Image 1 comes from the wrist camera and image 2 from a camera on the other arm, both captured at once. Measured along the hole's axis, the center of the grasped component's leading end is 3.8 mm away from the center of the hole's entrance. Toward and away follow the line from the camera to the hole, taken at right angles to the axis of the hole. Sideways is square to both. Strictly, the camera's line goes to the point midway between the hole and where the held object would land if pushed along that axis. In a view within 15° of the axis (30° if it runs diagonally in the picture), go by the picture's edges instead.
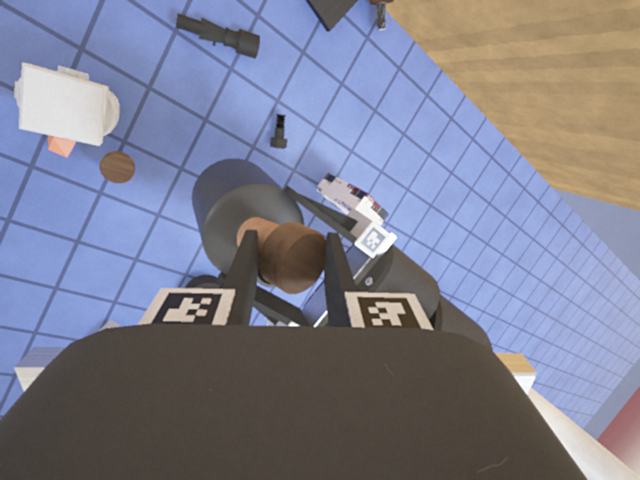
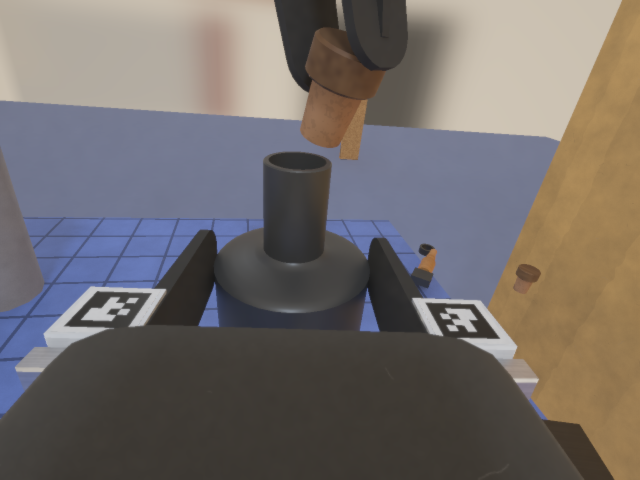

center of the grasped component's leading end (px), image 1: (253, 235)
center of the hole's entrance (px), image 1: (276, 267)
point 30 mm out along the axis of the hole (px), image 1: (298, 303)
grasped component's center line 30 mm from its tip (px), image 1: (301, 261)
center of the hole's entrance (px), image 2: (297, 160)
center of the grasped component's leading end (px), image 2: (320, 135)
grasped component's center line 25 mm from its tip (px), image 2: (345, 68)
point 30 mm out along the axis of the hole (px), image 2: (302, 55)
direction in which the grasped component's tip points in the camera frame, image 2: [-0.31, 0.67, 0.67]
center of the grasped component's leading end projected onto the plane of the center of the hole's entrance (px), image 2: (319, 145)
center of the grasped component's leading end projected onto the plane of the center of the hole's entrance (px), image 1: (251, 231)
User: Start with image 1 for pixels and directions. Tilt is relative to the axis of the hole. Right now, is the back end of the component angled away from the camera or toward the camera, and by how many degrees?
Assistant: Away from the camera, 9 degrees
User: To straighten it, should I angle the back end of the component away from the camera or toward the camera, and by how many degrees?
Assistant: Toward the camera, 9 degrees
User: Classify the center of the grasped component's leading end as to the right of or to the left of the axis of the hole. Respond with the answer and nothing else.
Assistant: left
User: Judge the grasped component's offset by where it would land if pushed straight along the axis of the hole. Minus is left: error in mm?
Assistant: -1.5 mm
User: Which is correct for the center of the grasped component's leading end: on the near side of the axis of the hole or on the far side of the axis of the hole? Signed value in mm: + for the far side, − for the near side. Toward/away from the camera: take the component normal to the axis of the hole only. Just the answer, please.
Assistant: -22.2
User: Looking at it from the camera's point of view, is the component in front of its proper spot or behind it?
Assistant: front
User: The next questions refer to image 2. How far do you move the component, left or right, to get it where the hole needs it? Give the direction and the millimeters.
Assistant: 7.3 mm left
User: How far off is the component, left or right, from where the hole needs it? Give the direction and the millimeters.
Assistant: 7.3 mm right
